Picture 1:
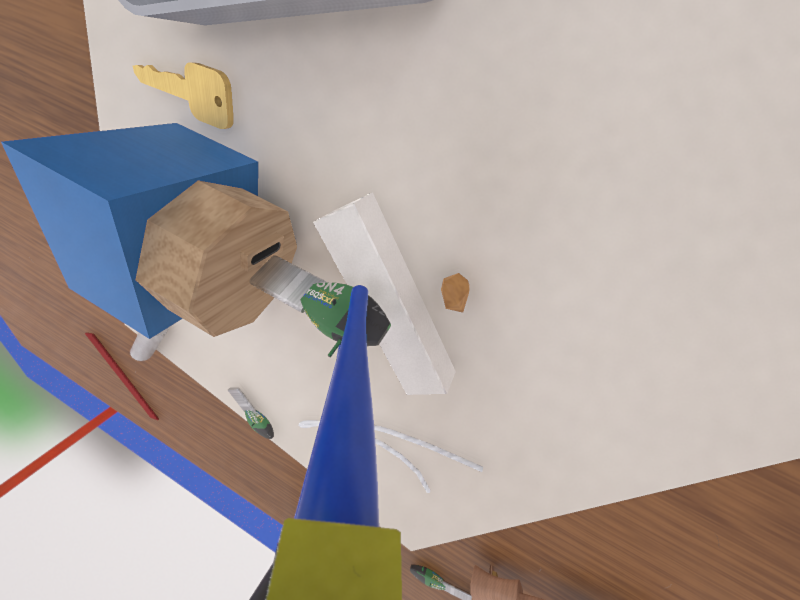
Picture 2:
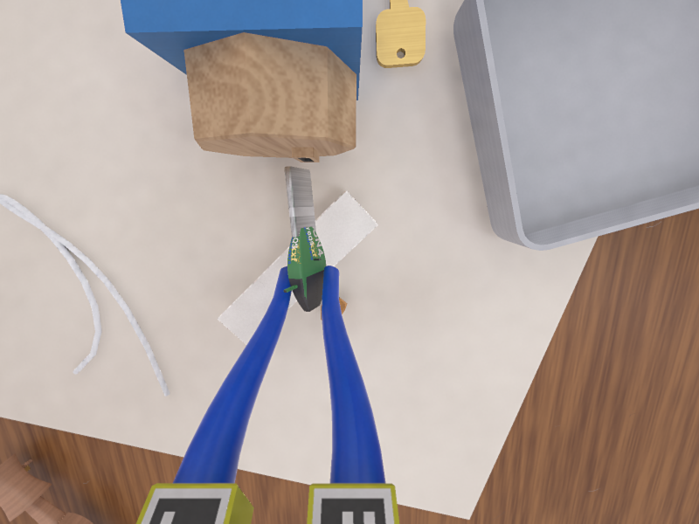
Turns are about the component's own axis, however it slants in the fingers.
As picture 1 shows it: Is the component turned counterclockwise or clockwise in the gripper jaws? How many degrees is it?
26° counterclockwise
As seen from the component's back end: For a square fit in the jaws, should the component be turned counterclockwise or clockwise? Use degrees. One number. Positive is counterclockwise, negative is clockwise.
-26
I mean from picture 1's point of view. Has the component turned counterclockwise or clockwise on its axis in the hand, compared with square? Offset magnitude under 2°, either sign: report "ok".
counterclockwise
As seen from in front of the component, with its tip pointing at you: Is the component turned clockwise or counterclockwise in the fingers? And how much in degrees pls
26° clockwise
